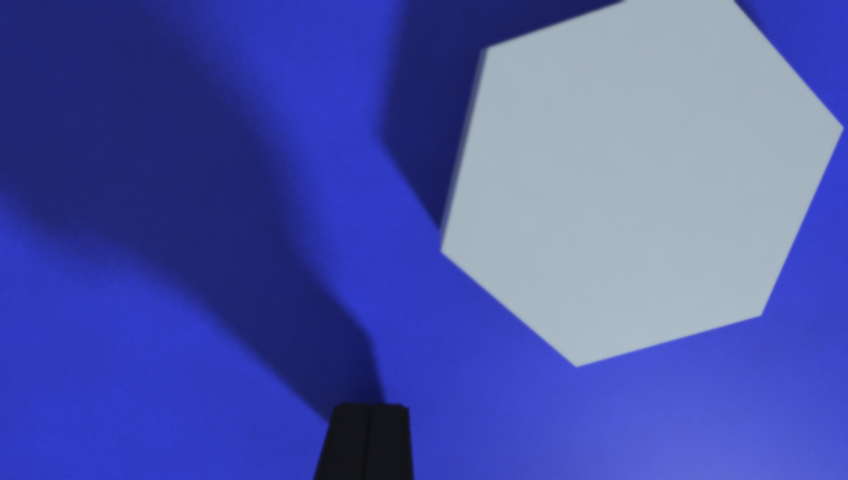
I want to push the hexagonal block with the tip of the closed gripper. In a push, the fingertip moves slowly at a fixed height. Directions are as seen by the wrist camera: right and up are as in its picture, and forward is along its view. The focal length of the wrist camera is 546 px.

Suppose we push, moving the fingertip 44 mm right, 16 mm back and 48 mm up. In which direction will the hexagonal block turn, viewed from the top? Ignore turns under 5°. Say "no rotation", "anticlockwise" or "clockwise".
no rotation

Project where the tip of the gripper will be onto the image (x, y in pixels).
(600, 204)

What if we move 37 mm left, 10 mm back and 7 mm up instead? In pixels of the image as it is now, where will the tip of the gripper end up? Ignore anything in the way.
(175, 414)
